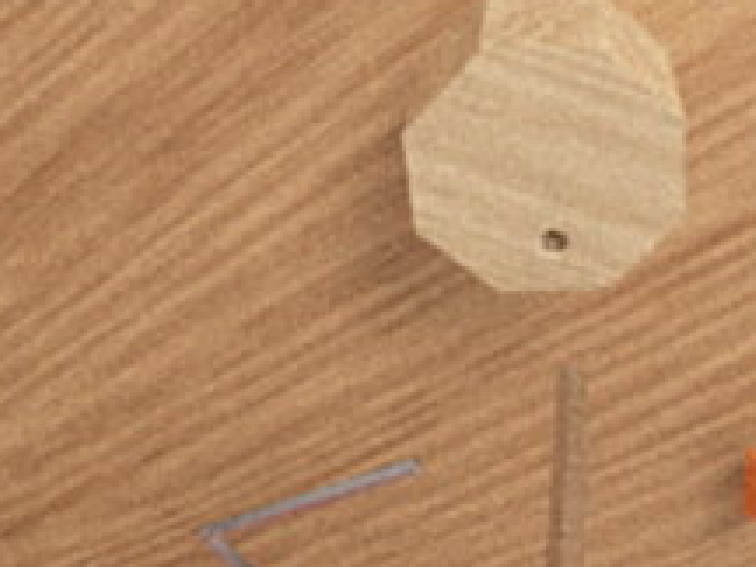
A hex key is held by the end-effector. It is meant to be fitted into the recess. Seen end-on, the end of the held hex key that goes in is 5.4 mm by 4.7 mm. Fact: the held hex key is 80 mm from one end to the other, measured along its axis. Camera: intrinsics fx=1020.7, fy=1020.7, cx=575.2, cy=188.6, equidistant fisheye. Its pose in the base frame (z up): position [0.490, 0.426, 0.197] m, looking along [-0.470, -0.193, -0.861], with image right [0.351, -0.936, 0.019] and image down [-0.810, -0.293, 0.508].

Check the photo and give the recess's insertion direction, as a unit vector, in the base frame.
[0.00, 0.00, -1.00]
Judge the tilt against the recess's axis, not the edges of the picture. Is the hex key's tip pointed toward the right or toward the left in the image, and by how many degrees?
Toward the right, 3°
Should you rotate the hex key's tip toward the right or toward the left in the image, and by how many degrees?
Toward the left, 3°
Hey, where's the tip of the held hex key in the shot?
[573, 375]
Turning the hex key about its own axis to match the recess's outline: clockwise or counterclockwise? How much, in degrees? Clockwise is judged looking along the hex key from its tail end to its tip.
Can't tell exactly from this view: probably between 5° clockwise and 30° counterclockwise. I'd look again from closer, or from another side.
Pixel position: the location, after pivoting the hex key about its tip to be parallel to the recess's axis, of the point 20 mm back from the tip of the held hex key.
[575, 463]
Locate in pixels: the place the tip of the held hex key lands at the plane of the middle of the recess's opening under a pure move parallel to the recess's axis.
[570, 248]
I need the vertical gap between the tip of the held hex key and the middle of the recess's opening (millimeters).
37.0 mm
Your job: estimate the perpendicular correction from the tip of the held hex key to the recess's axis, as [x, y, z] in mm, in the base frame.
[0.0, 3.4, 0.0]
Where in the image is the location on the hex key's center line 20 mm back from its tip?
[569, 462]
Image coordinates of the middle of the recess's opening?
[553, 243]
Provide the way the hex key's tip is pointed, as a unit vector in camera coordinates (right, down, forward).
[0.03, -0.50, 0.87]
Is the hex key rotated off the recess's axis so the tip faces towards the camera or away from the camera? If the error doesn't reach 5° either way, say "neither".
neither
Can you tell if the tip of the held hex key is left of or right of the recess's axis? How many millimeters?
Right, 3.2 mm
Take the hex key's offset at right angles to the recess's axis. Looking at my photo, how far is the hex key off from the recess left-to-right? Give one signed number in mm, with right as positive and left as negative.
+3.2 mm
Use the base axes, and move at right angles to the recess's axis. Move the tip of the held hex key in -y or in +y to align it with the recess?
+y
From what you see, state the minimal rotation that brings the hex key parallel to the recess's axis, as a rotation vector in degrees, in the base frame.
[3, 0, 0]
